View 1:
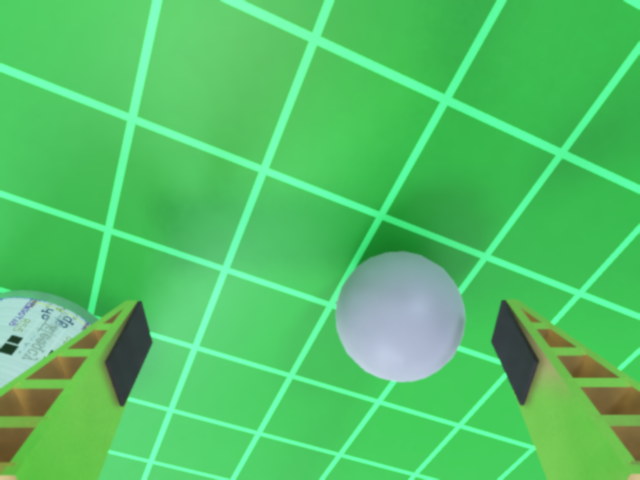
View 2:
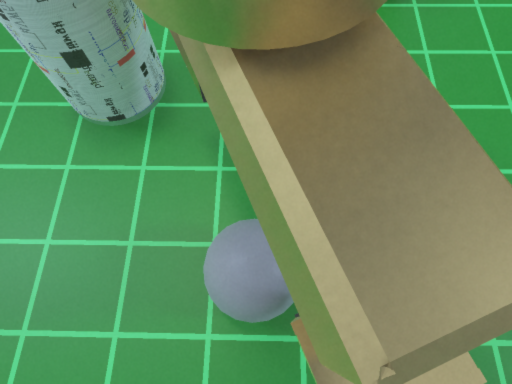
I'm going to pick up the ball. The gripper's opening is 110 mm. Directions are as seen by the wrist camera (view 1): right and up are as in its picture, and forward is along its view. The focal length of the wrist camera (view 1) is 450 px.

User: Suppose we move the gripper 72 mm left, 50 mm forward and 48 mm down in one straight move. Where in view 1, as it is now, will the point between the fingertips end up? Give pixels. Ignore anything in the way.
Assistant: [153, 413]

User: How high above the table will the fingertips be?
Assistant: 27 mm

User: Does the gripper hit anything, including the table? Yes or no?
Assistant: Yes

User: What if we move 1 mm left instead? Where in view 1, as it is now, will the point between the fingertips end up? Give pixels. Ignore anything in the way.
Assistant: [317, 321]

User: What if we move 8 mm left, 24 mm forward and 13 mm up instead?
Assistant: [300, 275]
